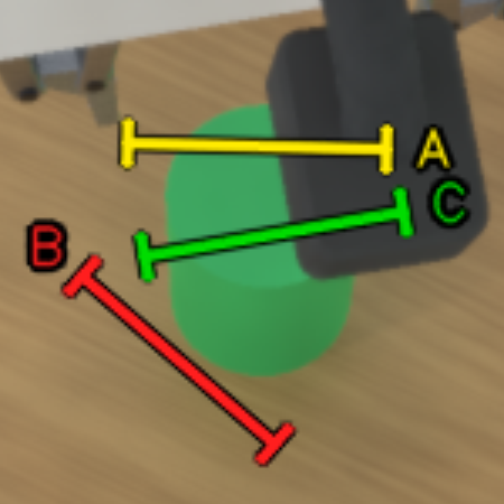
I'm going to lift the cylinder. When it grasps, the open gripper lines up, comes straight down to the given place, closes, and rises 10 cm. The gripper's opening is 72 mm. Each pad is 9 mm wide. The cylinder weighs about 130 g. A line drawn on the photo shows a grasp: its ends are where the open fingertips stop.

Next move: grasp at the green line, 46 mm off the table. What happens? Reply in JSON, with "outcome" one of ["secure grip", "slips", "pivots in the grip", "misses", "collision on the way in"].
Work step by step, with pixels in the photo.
Open fingertips: (144, 256) and (403, 212)
Way in: clear.
The fingers overlap it by 22 mm from their tips.
Width at the pads: 52 mm
Once gripped, the pads press on it head-on.
Weight: about 130 g
Center of mass: (262, 245), 3 mm horizontally from the middle of where it's gripped
The pads can hold that.
Answer: {"outcome": "secure grip"}
